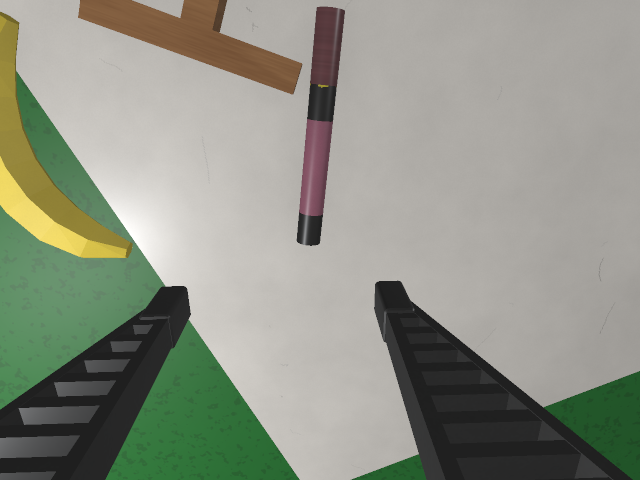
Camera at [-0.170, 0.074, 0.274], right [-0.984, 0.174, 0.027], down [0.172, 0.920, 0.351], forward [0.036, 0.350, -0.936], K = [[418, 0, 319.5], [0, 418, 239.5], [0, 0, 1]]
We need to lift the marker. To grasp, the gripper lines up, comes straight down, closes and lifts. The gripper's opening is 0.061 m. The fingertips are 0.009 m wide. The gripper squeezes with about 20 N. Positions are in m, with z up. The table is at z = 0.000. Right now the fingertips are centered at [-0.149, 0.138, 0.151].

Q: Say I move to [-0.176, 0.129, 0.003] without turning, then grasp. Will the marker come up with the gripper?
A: Yes.

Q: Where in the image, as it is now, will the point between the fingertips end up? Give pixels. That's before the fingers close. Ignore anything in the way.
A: [332, 170]

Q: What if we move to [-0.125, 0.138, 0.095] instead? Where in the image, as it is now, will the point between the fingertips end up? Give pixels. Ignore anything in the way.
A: [236, 248]

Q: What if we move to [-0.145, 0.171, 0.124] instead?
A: [292, 338]

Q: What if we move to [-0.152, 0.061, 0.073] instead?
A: [261, 59]

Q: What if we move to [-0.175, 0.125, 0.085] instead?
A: [338, 197]
